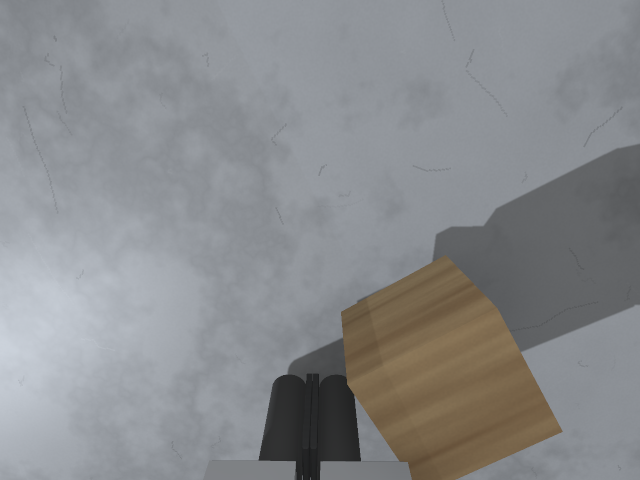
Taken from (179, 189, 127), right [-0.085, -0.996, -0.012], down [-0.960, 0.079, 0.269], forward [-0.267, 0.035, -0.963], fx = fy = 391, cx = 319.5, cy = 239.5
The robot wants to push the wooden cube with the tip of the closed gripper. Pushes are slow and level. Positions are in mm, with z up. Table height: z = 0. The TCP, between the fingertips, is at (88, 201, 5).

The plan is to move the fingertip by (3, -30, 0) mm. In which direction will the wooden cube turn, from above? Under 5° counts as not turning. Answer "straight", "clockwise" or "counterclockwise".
counterclockwise

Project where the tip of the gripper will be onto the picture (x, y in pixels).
(395, 377)

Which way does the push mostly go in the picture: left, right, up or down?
right

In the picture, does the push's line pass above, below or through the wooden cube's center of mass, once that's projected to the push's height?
Below it
